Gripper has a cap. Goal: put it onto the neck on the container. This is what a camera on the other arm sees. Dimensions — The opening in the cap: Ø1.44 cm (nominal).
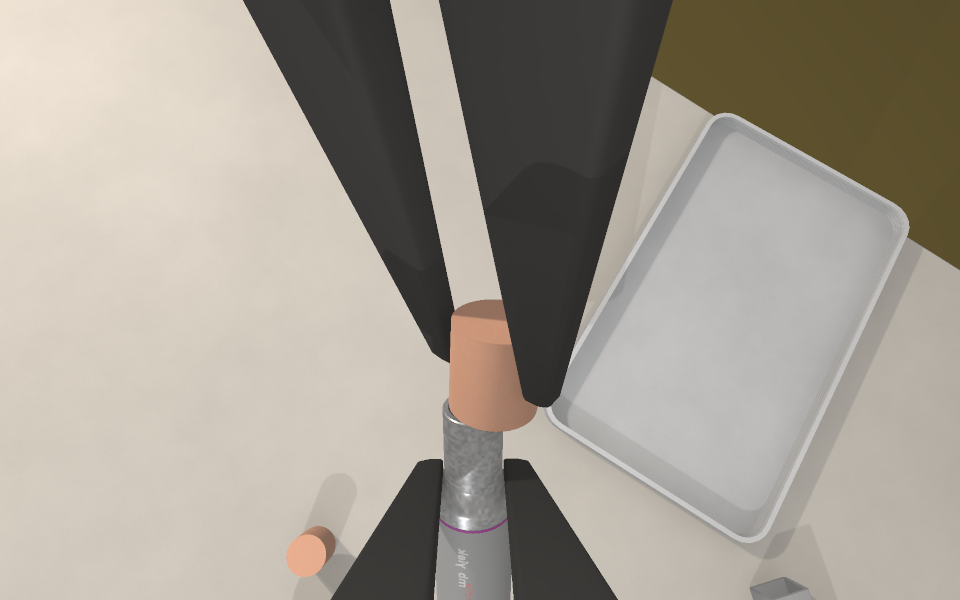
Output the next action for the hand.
Swing the cap's tail end 3° left and 2° away from the camera, pivoting on its leading end. Move the cap 4.2 mm left and 6.5 mm away from the camera. Then guide it straight on.
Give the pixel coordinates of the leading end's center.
[492, 403]
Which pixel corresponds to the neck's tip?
[473, 406]
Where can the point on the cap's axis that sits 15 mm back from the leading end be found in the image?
[497, 340]
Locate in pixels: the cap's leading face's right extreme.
[536, 405]
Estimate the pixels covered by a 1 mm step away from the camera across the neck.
2.6
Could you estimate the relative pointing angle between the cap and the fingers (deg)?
15°
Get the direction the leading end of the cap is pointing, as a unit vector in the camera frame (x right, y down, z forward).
[-0.05, 0.90, 0.43]
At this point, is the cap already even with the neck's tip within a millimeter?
No
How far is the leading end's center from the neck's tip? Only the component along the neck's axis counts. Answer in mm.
5.1 mm
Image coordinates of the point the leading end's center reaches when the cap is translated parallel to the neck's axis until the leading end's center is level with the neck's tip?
[492, 424]
